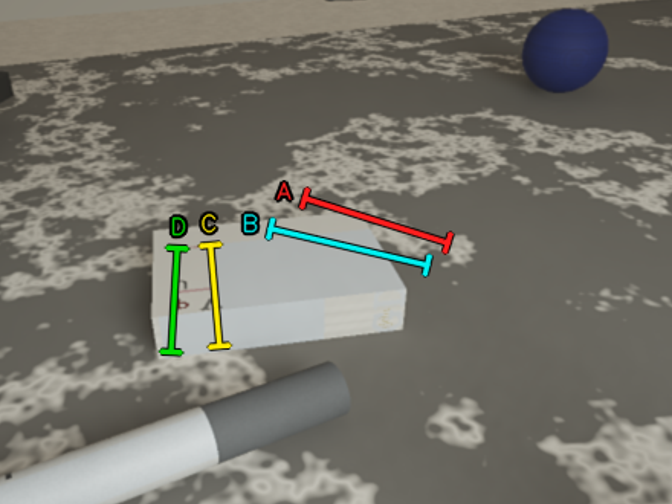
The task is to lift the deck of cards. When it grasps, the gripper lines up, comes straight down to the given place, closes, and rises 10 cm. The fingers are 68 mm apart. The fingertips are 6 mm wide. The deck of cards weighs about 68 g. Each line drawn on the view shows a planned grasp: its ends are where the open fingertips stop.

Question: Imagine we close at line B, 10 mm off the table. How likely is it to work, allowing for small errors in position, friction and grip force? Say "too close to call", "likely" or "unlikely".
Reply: unlikely
